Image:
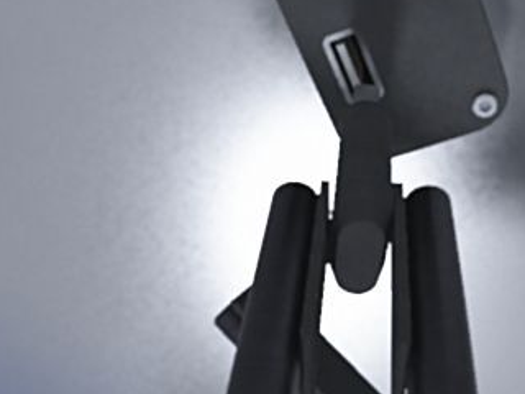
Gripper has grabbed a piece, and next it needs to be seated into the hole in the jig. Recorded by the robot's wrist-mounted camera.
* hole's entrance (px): (353, 67)
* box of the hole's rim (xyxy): [328, 32, 379, 101]
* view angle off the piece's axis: 26°
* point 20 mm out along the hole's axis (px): (350, 115)
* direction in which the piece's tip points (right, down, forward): [0.09, -0.46, 0.88]
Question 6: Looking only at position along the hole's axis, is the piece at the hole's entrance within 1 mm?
no
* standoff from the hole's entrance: 2.6 mm
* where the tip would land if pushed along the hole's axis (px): (364, 107)
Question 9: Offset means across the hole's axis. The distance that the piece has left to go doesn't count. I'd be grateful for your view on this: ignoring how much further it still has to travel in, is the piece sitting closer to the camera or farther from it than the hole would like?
farther
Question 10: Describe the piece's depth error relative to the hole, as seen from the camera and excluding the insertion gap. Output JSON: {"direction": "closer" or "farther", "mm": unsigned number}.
{"direction": "farther", "mm": 8.0}
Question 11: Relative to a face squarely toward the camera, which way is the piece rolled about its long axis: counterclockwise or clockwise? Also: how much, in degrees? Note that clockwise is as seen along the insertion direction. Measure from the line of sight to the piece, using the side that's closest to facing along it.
4° clockwise
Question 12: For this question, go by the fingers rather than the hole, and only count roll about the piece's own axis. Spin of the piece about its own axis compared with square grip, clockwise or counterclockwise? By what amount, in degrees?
4° clockwise
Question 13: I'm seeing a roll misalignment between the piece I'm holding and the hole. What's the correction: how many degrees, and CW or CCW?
26° CCW
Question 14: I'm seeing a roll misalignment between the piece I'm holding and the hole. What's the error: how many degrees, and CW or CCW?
26° CW
